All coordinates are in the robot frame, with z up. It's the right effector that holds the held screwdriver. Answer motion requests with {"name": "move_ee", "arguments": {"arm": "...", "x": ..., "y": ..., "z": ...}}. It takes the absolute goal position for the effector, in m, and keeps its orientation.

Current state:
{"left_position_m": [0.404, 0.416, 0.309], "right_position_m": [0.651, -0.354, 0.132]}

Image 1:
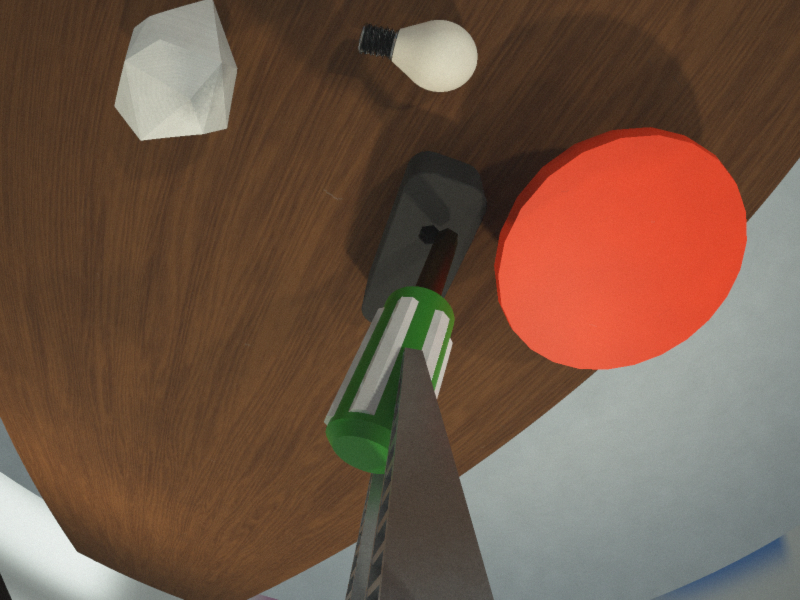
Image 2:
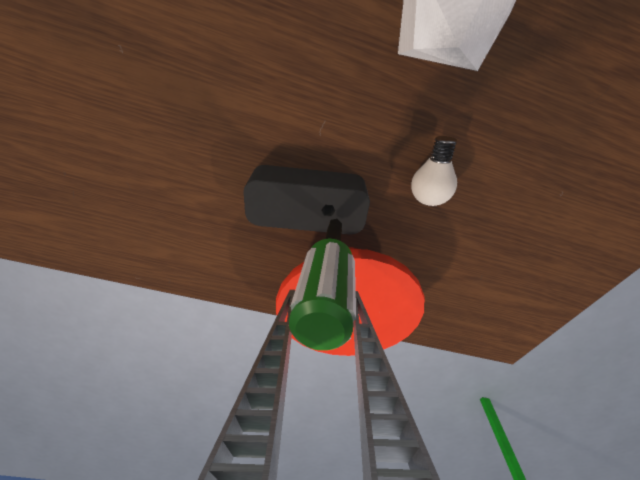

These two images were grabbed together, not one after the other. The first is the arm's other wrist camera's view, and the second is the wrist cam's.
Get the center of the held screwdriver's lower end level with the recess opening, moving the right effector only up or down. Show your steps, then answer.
Now at [0.651, -0.354, 0.132]
Move by [0.000, 0.000, -0.007]
x: 0.651 + 0.000 = 0.651
y: -0.354 + 0.000 = -0.354
z: 0.132 - 0.007 = 0.125
Answer: {"name": "move_ee", "arguments": {"arm": "right", "x": 0.651, "y": -0.354, "z": 0.125}}
